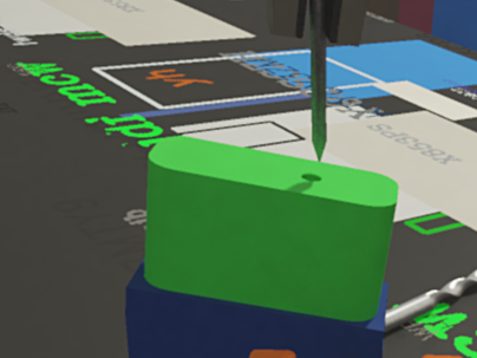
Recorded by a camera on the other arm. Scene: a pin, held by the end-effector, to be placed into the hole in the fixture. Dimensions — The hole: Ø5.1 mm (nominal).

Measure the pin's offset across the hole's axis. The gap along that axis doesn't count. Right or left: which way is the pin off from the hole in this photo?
It's off to the right.
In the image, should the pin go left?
Yes
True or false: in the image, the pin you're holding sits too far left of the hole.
False
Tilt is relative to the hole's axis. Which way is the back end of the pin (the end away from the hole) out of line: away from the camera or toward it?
Toward it
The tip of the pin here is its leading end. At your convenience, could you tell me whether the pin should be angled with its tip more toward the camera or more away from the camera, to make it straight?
Toward
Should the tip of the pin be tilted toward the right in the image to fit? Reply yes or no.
no
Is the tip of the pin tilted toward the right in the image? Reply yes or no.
yes
